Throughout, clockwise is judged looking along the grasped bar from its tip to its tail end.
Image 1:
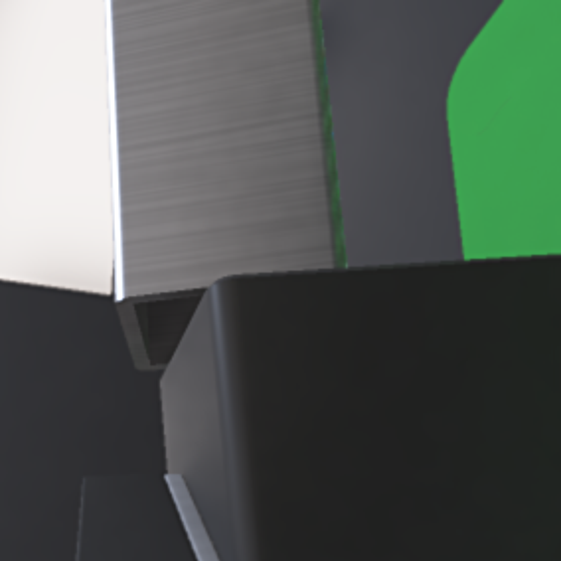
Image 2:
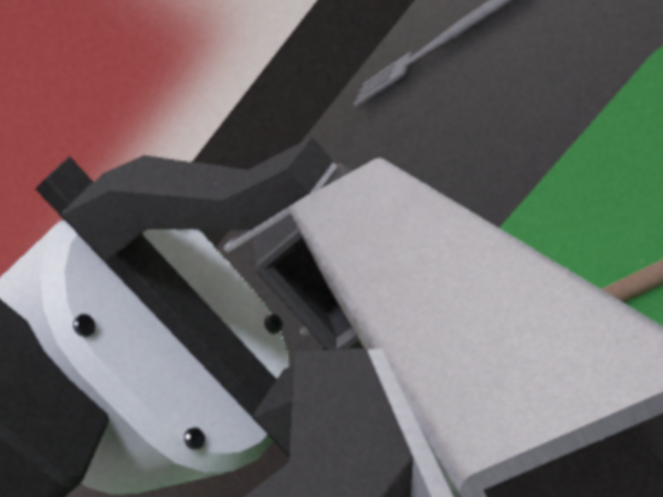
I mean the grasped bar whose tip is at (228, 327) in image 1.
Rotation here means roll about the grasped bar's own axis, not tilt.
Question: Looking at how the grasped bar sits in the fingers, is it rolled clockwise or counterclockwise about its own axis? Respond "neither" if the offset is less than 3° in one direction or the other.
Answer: Clockwise
